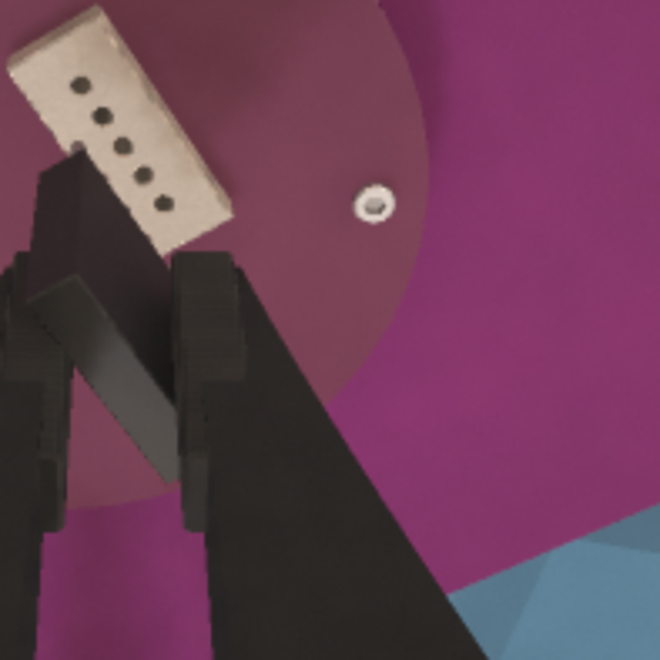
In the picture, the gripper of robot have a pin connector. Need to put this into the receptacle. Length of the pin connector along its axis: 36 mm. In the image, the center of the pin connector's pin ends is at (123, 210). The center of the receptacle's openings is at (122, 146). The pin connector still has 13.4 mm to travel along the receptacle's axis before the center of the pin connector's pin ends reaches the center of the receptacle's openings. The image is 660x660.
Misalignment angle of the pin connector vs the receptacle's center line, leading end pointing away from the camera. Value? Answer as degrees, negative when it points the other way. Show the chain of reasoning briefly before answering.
Leading end at (123, 210)
30 mm back along its center line: (123, 351)
If it were straight, that would be at (123, 351)
The difference has a component of 0.0 px toward the camera
At about 8.07 px/mm, that's 0.0 / 8.07 = 0.0 mm
Its rear end leans asin(0.0 / 30) = 0° that way
So: 0
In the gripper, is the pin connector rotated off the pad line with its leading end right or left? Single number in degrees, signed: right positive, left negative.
0
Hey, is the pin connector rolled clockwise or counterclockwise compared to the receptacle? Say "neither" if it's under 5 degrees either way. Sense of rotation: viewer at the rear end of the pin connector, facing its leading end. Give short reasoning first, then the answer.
Across its leading end, its midline runs from (116, 214) to (129, 207)
Matched to the receptacle, that would run from (116, 214) to (129, 207)
So it's rolled about 0°
So: neither
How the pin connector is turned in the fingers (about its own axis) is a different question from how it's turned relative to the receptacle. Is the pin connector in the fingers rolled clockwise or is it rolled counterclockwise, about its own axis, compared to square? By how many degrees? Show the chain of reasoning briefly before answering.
Across its leading end, its midline runs from (116, 214) to (129, 207)
Square in the fingers, that would run from (115, 211) to (131, 210)
So it's rolled about 32° counterclockwise
So: counterclockwise, 32 degrees
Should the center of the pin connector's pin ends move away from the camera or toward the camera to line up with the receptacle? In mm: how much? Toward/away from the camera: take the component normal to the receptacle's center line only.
toward, 2.2 mm
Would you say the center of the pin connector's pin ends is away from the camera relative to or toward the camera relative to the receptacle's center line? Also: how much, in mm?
away, 2.2 mm
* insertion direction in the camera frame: [0.01, -0.46, 0.89]
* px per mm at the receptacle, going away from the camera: 6.9
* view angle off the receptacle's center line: 26 degrees
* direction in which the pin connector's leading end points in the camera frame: [0.01, -0.46, 0.89]
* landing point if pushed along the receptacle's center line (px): (122, 162)
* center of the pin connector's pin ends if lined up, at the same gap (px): (123, 194)
